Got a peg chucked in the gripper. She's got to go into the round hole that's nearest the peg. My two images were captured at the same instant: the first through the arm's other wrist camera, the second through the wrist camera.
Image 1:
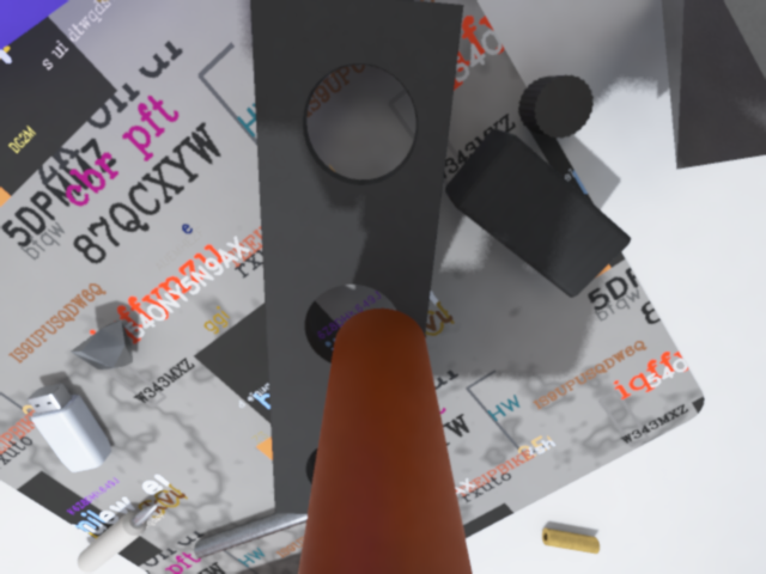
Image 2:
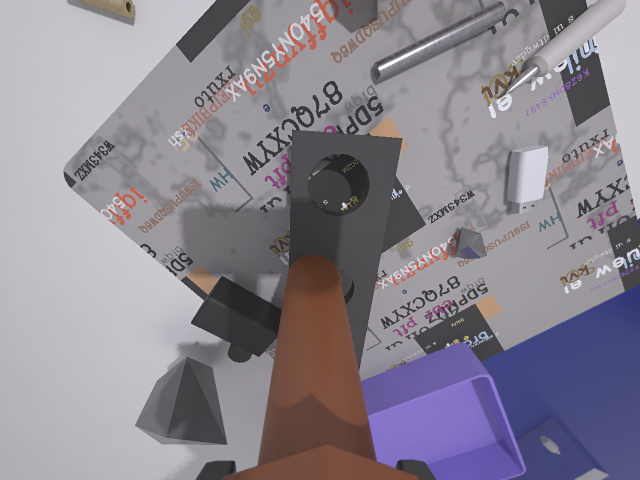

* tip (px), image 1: (380, 349)
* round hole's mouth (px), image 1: (352, 328)
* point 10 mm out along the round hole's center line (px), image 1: (351, 345)
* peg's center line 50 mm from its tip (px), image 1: (383, 473)
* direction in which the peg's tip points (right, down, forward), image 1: [-0.04, -0.40, 0.92]
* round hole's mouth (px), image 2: (328, 289)
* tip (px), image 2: (313, 278)
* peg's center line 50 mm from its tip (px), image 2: (314, 348)
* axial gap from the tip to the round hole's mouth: 0.1 mm
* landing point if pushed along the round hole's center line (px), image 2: (313, 278)
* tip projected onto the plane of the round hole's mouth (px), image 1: (380, 349)
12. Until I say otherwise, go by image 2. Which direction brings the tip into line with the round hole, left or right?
right
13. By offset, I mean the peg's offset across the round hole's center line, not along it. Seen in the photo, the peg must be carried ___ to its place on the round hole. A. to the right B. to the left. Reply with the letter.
A
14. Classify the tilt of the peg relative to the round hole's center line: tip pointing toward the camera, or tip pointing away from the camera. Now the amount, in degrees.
0.0°
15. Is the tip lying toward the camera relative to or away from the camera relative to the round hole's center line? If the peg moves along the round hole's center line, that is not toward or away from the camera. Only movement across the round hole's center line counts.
toward
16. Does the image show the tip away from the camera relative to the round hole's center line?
no
